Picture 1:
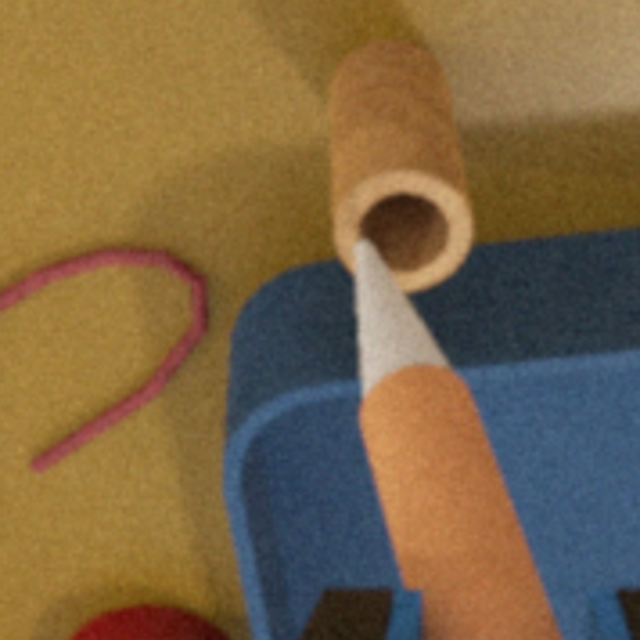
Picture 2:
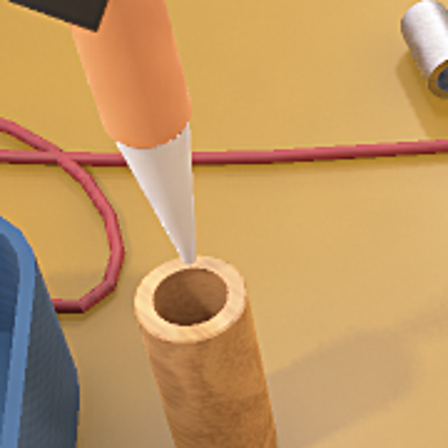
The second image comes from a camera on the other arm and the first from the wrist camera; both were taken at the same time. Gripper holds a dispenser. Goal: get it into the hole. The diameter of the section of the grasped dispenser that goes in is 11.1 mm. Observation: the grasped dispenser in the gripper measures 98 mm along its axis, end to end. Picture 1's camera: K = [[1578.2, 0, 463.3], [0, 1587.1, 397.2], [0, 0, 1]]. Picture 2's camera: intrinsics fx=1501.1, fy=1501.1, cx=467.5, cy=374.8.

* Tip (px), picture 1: (363, 247)
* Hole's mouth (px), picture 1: (403, 233)
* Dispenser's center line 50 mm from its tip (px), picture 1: (443, 496)
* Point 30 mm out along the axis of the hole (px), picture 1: (417, 369)
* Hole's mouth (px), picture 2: (190, 296)
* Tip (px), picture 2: (189, 258)
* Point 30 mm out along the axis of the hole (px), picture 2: (155, 158)
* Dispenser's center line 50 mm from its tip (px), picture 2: (124, 38)
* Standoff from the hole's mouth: 2.9 mm
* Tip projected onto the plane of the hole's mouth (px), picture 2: (192, 271)
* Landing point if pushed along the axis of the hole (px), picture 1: (362, 235)
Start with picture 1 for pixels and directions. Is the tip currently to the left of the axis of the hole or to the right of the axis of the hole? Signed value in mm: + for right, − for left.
-5.2
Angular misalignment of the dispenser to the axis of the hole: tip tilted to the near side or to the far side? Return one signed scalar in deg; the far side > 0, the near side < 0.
0.0
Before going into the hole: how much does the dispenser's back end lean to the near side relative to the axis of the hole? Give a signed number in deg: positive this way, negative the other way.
0.0
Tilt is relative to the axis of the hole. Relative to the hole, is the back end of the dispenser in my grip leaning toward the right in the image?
Yes
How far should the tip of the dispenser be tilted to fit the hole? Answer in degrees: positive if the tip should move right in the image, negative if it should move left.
+7.4°
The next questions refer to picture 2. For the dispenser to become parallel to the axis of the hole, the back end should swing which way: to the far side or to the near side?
Far side
